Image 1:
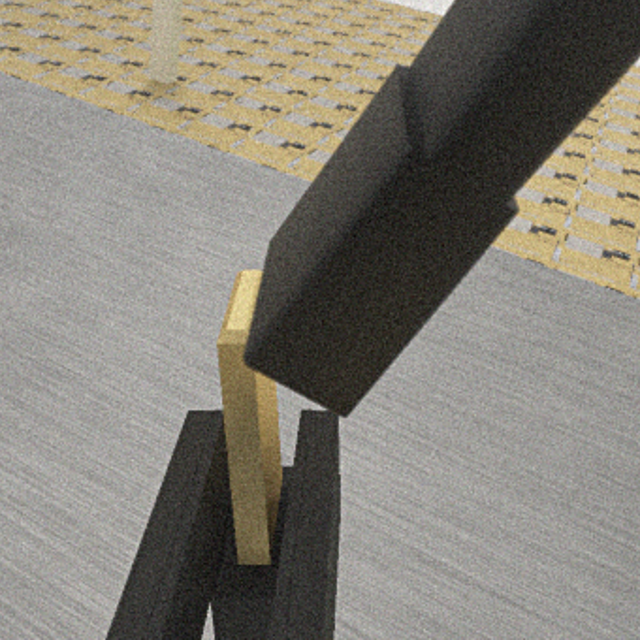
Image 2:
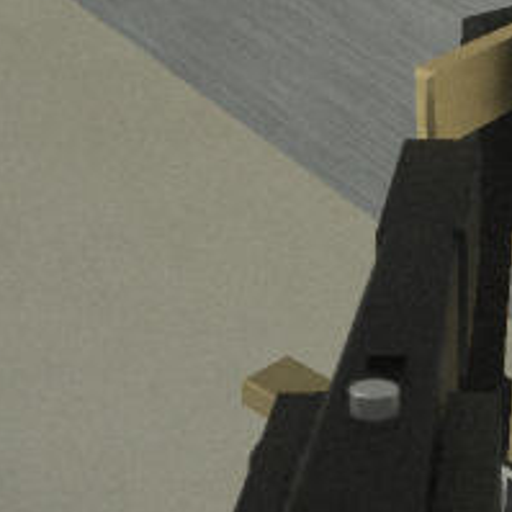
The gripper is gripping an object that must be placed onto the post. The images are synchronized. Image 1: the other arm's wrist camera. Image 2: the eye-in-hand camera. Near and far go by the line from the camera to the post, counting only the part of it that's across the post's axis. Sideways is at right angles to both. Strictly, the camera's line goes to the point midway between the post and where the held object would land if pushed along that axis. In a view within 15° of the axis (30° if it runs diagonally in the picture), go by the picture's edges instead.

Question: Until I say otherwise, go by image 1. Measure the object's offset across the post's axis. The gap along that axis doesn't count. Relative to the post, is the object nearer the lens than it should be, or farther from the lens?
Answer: Nearer
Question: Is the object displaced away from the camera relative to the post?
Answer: No
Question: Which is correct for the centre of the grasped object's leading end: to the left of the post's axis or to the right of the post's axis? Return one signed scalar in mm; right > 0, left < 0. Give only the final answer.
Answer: 5.8
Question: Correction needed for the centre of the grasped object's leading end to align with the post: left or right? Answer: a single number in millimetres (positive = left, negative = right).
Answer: 5.8
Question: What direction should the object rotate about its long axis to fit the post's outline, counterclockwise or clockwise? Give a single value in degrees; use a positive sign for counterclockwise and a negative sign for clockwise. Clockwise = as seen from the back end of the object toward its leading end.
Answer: -0.2
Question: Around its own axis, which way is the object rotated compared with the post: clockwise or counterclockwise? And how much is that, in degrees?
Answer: 0.2° counterclockwise
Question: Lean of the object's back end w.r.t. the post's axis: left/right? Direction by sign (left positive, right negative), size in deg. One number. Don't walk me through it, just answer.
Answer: -34.2
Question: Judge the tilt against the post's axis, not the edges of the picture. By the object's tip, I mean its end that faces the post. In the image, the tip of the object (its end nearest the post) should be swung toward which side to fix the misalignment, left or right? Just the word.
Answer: right
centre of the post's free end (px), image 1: (243, 298)
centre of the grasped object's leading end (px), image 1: (303, 321)
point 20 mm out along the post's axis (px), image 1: (229, 130)
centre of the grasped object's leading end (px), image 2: (441, 202)
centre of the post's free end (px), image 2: (421, 111)
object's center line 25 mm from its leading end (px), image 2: (421, 308)
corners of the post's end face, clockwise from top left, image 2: (415, 76), (425, 79), (426, 146), (417, 143)
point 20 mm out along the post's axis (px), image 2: (319, 163)
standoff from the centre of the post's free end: 4.6 mm
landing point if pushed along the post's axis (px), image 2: (462, 189)
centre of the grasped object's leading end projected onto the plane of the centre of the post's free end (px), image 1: (305, 360)
